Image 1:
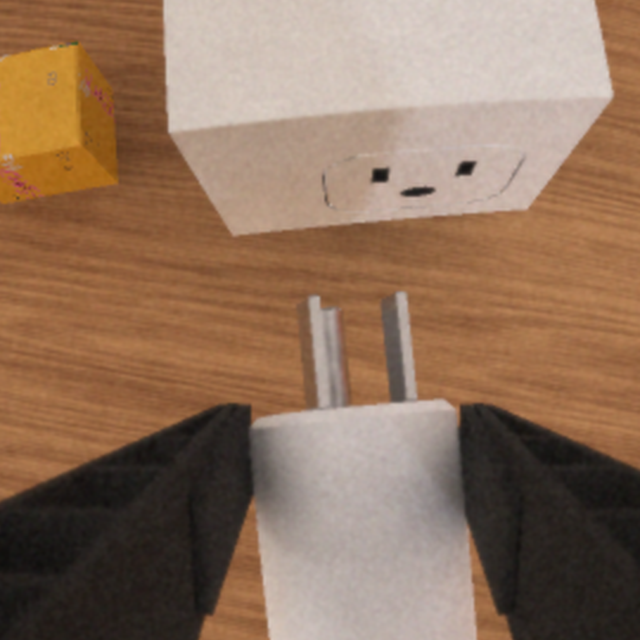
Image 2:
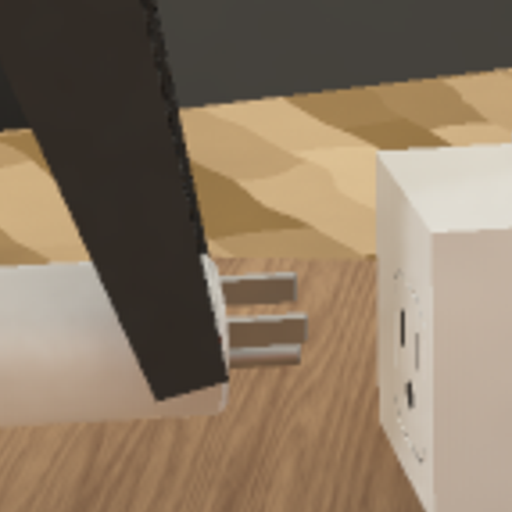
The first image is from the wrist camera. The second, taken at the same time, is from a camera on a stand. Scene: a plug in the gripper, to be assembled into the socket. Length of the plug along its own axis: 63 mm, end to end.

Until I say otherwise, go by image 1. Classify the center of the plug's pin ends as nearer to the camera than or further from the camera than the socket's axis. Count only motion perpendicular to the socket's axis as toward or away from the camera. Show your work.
Image 1: tip at (339, 302), socket at (420, 181)
Image 2: tip at (300, 328), socket at (409, 365)
Let g be the gap along the axis, d the offset away from image 1's camera, and s the offset to the right in image 1
s ≈ -14.0 mm
In image 1 it looks 16.1 mm out along the axis: 0.96 g + 0.27 d + 0.01 s = 16.1
In image 2 it looks -8.3 mm across the axis (down is positive): 0.95 d + 0.31 s = -8.3
Solving: g = 18.1 mm, d = -4.2 mm
Answer: Nearer

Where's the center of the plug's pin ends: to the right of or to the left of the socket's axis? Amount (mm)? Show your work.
Tip at (339, 302), socket at (420, 181)
Gap along the axis ≈ 18.1 mm
Pushed straight in, it lands at (327, 183)
Its miss has a component of 92.7 px to the left
Scale that way ≈ 6.63 px/mm
Offset = 92.7 / 6.63 = 14.0 mm
Answer: Left, 14.0 mm

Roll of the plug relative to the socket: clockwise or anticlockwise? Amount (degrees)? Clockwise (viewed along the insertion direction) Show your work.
Across its tip, its midline runs from (292, 304) to (384, 300)
Matched to the socket, that would run from (290, 307) to (387, 297)
So it's rolled about 19° clockwise
Answer: Clockwise, 19 deg

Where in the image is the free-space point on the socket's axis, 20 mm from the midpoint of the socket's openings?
(435, 309)

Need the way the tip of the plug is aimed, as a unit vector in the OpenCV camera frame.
[-0.10, -0.99, 0.03]

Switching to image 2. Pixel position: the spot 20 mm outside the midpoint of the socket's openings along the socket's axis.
(303, 372)

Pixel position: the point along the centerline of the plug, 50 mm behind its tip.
(40, 344)

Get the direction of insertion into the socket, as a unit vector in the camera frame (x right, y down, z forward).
[1.00, -0.06, 0.03]

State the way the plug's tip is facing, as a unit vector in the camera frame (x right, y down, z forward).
[1.00, -0.06, 0.03]

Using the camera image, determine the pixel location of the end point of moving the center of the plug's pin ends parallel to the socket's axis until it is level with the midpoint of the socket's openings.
(394, 323)

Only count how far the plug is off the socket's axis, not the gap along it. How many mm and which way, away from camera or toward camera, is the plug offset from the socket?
12.1 mm away from the camera.

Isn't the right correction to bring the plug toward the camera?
Yes
